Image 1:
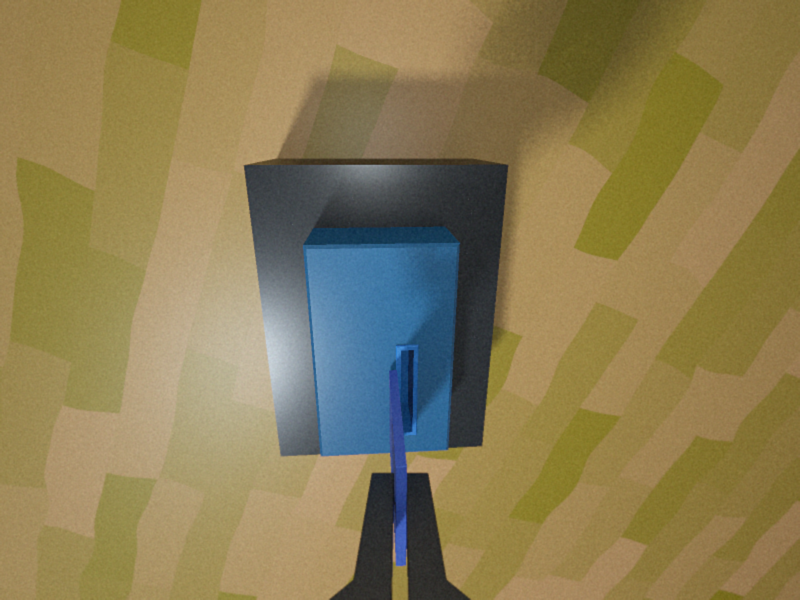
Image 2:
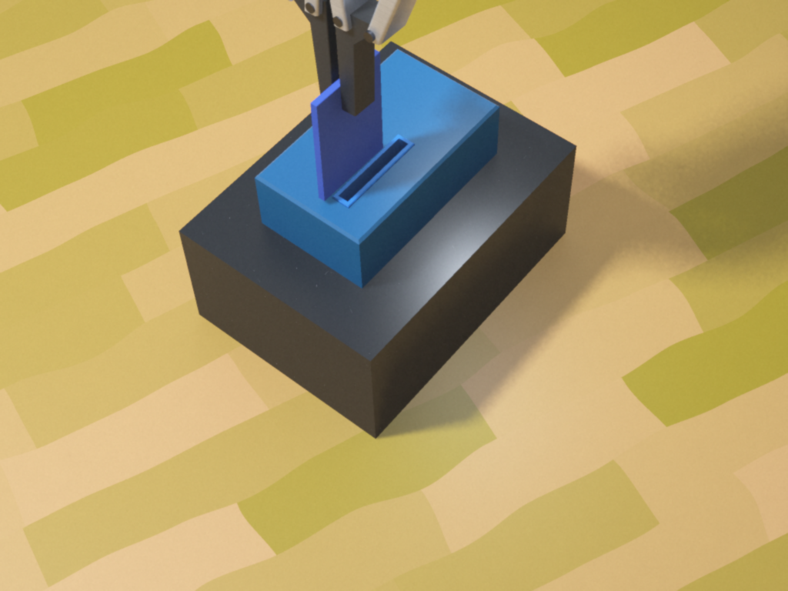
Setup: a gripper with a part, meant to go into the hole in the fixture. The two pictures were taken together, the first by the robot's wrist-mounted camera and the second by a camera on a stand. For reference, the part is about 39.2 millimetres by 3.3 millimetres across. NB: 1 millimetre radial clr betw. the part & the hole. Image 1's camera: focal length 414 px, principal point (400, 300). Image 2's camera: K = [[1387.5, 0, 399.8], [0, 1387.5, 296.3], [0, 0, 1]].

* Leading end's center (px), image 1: (393, 410)
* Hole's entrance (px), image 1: (406, 393)
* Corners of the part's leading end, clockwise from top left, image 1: (389, 370), (396, 369), (397, 447), (389, 447)
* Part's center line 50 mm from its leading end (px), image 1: (399, 501)
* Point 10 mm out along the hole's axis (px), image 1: (409, 407)
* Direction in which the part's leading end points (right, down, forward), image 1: [-0.06, -0.33, 0.94]
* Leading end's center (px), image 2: (351, 172)
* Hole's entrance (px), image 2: (373, 169)
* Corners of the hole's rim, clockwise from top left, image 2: (338, 195), (398, 138), (408, 143), (347, 201)
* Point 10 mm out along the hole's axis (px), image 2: (373, 154)
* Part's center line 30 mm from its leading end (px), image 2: (348, 124)
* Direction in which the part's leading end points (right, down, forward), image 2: [0.01, 0.60, 0.80]
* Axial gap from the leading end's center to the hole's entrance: 0.0008 m
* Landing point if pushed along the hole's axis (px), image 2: (351, 174)
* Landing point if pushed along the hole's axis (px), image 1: (393, 409)

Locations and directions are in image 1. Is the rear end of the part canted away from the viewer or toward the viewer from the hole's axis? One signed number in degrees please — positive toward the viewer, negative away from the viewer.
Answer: 2

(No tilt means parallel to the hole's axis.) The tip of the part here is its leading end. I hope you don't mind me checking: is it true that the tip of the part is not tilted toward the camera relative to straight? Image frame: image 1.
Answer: Yes

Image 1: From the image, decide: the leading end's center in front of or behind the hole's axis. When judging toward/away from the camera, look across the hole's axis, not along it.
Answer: Behind

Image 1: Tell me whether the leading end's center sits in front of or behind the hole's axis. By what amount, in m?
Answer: Behind, 0.0072 m

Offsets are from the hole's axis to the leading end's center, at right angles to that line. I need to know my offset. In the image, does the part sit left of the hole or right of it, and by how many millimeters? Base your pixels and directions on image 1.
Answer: Left of it, 6.8 mm

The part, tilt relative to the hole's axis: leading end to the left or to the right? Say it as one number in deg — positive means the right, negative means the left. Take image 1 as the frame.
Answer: 1
